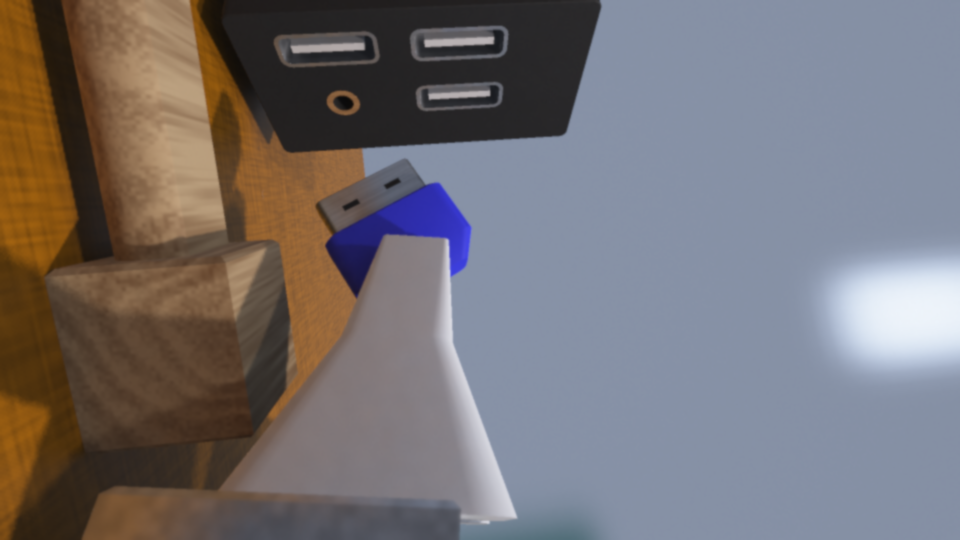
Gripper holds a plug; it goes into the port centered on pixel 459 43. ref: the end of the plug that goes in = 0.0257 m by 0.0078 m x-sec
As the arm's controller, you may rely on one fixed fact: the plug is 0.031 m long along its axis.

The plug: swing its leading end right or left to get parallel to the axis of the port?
Right
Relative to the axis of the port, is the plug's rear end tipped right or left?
Right
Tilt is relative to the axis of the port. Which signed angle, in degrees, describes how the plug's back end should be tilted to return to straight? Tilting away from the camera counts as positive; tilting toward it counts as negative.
-8°
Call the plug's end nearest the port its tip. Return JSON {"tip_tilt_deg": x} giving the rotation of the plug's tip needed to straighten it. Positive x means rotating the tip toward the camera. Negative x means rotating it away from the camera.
{"tip_tilt_deg": -8}
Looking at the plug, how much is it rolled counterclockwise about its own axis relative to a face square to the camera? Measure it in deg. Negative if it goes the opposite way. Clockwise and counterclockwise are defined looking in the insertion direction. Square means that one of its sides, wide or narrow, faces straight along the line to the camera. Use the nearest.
-11
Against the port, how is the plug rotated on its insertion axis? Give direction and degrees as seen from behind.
Clockwise 2°
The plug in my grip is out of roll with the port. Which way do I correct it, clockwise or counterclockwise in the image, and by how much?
Counterclockwise, by 2°.
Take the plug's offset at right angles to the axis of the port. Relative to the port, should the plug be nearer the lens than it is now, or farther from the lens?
Nearer
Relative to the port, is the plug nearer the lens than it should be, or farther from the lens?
Farther
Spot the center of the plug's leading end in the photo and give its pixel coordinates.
(363, 186)
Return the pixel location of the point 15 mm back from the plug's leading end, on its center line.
(394, 233)
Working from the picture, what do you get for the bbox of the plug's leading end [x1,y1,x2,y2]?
[313, 156, 408, 217]
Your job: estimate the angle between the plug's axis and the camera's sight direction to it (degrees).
62°
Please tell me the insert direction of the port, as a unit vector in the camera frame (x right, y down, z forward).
[-0.11, -0.89, 0.44]
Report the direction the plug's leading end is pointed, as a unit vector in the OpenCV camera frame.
[-0.56, -0.80, 0.22]
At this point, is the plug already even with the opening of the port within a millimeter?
No
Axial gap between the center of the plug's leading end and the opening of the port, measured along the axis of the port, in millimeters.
48.1 mm
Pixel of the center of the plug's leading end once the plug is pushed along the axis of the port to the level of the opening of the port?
(363, 54)
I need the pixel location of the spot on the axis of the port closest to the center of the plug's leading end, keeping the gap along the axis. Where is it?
(477, 174)
